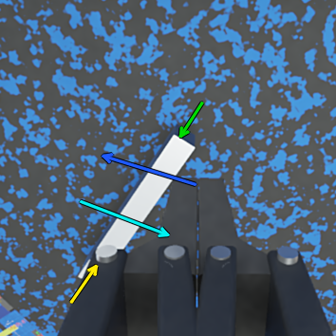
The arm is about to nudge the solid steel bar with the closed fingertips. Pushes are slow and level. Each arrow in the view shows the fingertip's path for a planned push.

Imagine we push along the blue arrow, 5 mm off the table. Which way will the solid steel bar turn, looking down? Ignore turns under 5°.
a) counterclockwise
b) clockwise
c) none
a
